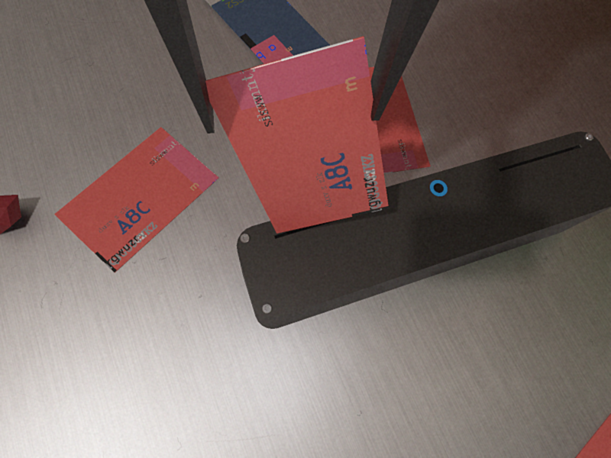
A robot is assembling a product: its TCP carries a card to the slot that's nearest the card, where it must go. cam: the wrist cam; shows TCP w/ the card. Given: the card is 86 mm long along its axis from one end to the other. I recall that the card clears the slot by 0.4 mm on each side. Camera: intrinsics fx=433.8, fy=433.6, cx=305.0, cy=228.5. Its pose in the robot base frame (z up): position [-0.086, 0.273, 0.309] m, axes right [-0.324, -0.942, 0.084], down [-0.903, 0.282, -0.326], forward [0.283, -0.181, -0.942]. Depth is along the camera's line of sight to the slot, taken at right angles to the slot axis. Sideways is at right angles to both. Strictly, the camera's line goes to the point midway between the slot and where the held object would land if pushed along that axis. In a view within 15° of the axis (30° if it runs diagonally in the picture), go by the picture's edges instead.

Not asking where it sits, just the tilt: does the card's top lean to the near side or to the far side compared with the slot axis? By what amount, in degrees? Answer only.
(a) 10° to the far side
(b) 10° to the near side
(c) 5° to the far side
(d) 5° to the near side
a
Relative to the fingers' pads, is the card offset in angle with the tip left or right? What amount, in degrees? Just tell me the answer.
14° right
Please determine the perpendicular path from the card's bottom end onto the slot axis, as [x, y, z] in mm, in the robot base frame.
[5.9, -1.6, 0.0]
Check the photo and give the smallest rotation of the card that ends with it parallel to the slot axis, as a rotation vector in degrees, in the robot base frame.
[12, -22, 0]
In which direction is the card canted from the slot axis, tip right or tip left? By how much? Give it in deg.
23° right
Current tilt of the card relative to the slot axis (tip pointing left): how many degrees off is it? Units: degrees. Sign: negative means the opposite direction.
-23
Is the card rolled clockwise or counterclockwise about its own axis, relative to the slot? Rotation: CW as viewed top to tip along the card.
clockwise
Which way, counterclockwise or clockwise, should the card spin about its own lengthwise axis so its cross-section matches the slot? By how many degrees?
12° counterclockwise
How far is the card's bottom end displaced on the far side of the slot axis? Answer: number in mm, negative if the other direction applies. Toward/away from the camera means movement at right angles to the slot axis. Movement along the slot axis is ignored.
-5.6
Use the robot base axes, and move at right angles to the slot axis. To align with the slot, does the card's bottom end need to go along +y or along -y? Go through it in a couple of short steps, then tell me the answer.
Move right ≈ -2.6 mm, along [-0.64, -0.77, 0.00]
Move to the far side ≈ 5.6 mm, along [0.77, -0.64, 0.00]
y: -2.6 × -0.77 + 5.6 × -0.64 = -1.6 mm
Final answer: -y
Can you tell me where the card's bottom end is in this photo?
(331, 220)
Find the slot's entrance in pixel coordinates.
(325, 221)
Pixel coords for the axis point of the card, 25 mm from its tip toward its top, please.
(320, 185)
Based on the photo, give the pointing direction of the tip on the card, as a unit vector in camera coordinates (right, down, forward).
[0.24, 0.58, 0.78]
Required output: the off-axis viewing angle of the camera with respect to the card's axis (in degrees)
38
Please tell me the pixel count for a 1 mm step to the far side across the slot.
1.8
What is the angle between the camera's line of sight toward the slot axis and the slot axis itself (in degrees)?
21
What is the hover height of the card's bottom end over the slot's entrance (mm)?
18.5
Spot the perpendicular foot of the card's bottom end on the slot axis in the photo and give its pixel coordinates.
(330, 208)
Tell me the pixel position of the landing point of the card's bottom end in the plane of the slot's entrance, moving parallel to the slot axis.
(326, 233)
